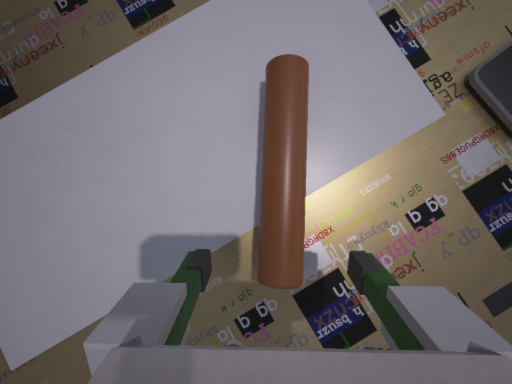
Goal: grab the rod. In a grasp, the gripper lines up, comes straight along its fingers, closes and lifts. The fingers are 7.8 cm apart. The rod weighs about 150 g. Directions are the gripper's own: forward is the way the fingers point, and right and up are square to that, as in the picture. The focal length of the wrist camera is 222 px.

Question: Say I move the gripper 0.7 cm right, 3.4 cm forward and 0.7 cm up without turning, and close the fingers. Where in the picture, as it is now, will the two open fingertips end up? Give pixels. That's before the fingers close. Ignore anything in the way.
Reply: (230, 226) and (340, 226)

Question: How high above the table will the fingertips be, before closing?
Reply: 3.5 cm

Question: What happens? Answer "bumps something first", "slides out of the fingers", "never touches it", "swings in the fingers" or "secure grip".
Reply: slides out of the fingers
